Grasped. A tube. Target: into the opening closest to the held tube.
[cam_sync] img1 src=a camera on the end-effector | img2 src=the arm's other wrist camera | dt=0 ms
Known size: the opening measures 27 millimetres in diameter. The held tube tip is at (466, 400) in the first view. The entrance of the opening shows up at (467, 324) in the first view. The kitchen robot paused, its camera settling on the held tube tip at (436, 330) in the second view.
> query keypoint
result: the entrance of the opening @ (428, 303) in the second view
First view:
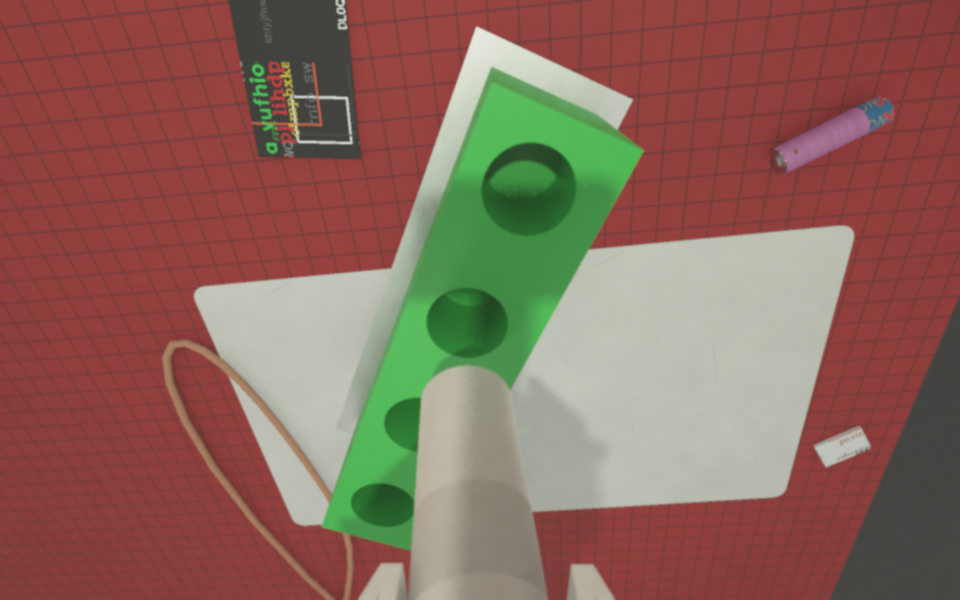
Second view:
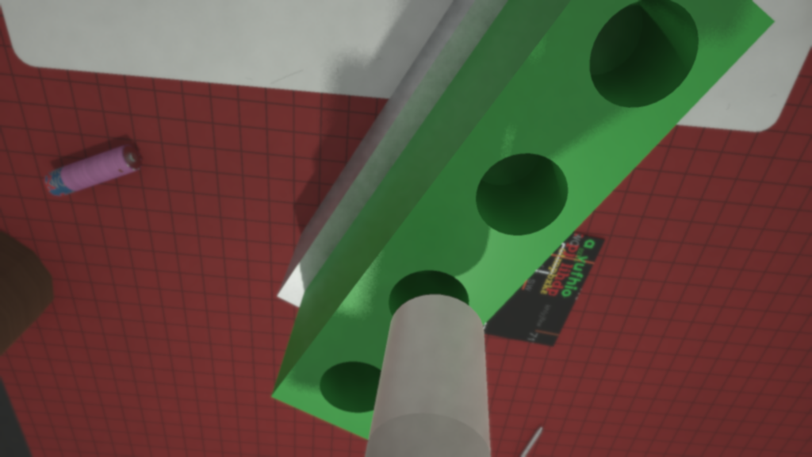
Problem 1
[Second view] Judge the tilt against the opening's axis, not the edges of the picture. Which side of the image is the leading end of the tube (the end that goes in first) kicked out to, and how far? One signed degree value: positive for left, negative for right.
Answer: -4°
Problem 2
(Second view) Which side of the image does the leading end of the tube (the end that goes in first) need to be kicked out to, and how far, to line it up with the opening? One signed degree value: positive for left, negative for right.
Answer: 4°
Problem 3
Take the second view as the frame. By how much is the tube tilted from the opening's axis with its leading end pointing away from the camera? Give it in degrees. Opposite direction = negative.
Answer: 1
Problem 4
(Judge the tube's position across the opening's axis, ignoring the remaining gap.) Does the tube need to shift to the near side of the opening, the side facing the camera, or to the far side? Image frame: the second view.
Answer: far
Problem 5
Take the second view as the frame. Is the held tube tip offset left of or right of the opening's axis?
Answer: right
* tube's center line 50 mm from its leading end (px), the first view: (475, 558)
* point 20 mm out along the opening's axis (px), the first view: (464, 359)
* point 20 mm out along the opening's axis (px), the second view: (430, 344)
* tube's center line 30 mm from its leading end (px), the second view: (430, 415)
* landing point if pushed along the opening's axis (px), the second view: (434, 277)
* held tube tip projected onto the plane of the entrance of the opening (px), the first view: (469, 350)
